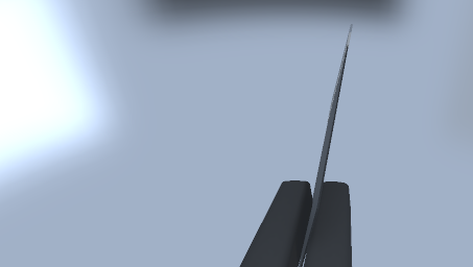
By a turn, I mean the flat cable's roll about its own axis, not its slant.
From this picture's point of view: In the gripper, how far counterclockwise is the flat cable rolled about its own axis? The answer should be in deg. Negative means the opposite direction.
-15

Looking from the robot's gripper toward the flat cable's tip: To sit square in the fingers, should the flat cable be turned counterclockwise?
yes
